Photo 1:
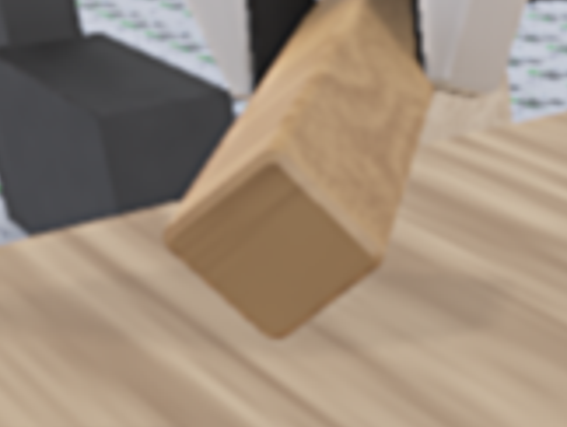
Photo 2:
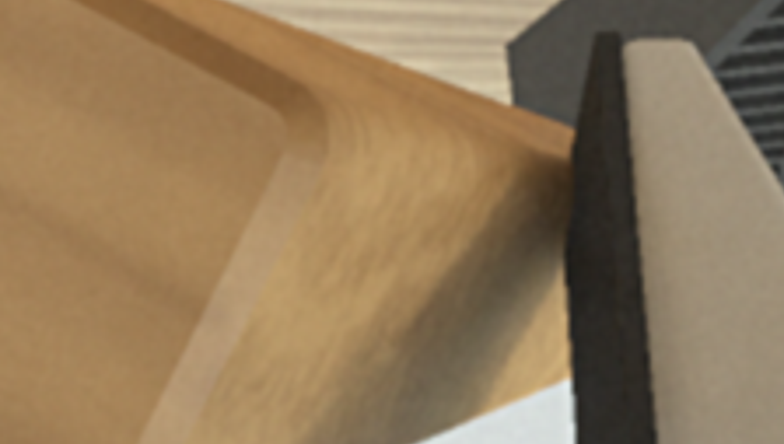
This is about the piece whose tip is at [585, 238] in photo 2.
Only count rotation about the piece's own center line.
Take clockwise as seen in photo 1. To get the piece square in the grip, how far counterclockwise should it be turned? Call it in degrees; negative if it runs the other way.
-28
